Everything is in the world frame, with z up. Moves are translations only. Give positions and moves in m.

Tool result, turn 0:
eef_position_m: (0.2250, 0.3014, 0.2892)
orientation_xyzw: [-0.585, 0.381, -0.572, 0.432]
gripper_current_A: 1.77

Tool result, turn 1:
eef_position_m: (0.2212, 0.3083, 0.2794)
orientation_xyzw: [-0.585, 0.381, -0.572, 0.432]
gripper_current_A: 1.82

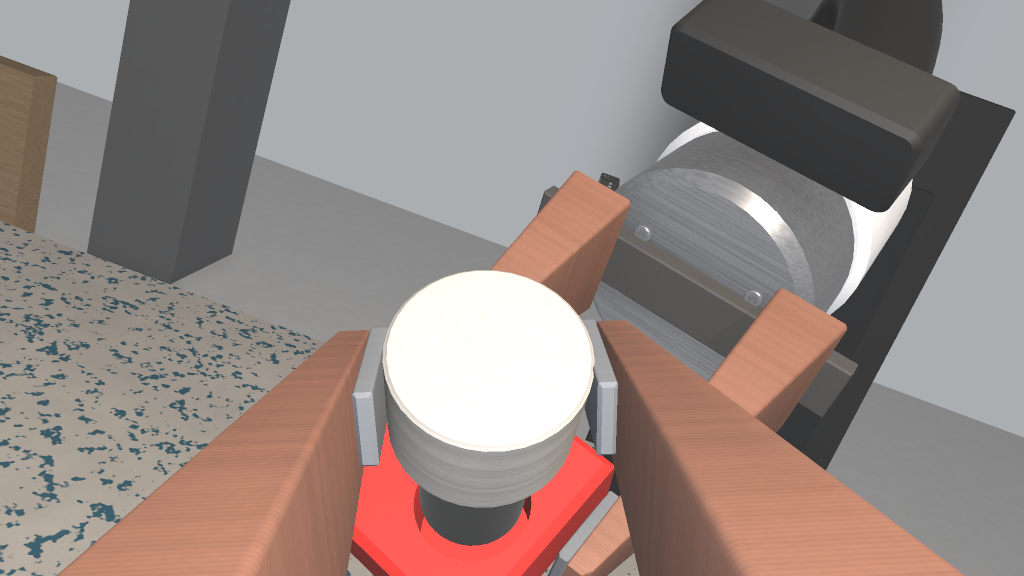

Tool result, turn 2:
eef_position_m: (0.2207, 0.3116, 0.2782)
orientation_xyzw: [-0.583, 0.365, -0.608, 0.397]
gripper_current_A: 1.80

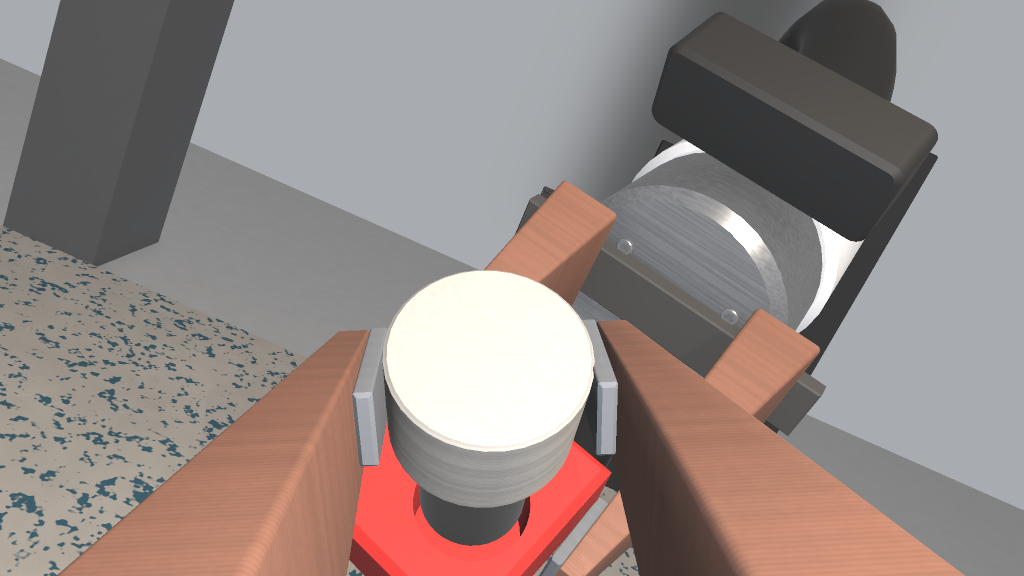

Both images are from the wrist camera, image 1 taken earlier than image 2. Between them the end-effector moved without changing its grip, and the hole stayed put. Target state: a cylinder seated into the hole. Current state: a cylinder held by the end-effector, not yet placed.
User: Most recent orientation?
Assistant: [-0.583, 0.365, -0.608, 0.397]
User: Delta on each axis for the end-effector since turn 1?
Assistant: (-0.0005, 0.0033, -0.0012)
